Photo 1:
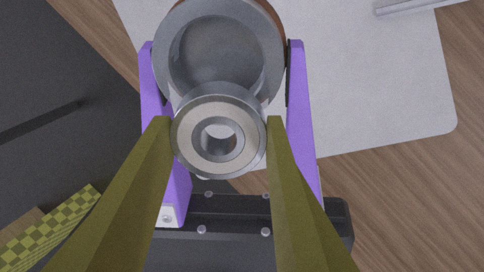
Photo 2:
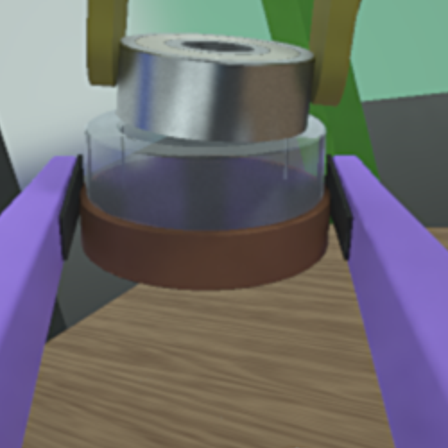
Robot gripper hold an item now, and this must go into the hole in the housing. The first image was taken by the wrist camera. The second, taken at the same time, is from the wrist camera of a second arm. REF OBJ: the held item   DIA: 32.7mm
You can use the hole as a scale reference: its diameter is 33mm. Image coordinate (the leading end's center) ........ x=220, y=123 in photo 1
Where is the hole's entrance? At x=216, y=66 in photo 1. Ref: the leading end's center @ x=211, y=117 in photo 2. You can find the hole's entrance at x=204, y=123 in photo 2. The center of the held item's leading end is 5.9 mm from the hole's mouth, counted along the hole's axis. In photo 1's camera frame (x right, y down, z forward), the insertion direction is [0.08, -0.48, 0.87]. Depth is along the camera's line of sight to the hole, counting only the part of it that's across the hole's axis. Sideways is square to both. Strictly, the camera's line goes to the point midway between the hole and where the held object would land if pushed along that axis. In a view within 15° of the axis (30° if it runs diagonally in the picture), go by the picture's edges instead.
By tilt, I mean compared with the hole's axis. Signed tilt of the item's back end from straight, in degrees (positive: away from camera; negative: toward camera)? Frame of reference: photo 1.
-2°
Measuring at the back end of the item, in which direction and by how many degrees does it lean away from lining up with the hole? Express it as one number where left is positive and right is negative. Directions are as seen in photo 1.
-4°
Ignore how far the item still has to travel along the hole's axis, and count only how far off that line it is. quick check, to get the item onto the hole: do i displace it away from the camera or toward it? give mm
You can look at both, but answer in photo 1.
toward the camera, 17.7 mm
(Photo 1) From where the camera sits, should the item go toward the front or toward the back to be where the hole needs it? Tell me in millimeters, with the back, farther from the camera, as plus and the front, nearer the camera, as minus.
-17.7 mm
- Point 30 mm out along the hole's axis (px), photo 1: x=201, y=99
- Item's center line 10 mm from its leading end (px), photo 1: x=218, y=137
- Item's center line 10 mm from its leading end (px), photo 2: x=216, y=59
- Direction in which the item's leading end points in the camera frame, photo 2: [-0.07, 0.97, 0.25]
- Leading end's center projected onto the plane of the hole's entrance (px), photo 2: x=211, y=150
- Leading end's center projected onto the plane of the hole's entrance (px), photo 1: x=222, y=116
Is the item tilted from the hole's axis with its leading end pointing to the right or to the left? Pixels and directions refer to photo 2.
Left
